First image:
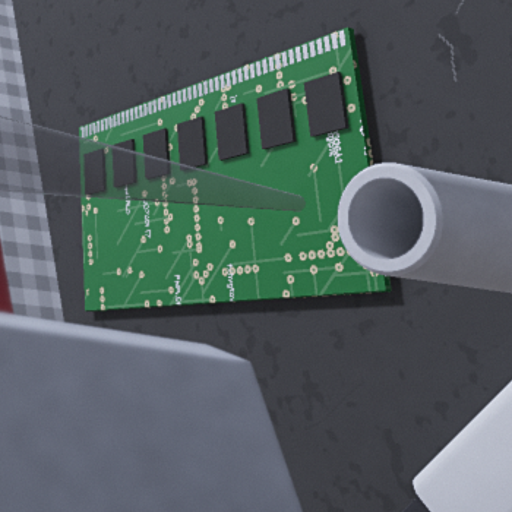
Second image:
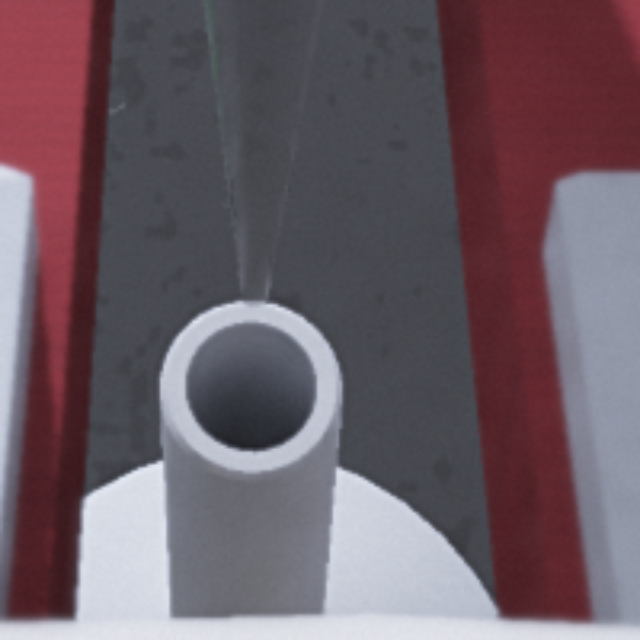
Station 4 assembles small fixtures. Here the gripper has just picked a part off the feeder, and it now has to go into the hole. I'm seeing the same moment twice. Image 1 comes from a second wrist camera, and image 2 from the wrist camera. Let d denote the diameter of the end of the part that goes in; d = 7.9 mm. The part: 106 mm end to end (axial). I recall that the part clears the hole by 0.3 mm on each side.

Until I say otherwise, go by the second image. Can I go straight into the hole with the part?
Yes. It's lined up and straight, so push it straight in.
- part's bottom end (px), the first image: (298, 203)
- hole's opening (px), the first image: (384, 218)
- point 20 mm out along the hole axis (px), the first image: (228, 192)
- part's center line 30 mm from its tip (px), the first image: (40, 160)
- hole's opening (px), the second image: (251, 385)
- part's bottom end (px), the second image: (254, 295)
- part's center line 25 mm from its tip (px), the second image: (261, 51)
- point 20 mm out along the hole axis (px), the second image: (254, 219)
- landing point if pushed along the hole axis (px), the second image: (252, 385)
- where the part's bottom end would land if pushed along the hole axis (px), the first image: (385, 217)
